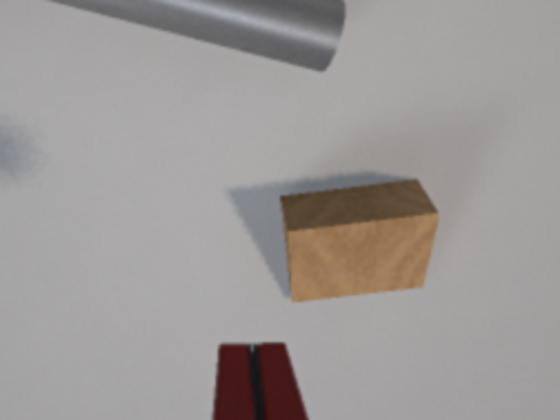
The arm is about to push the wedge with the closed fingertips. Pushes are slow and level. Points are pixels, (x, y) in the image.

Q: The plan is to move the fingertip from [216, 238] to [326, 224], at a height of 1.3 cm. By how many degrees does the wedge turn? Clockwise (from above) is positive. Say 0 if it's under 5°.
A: 17

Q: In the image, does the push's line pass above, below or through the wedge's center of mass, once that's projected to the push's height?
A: Above it
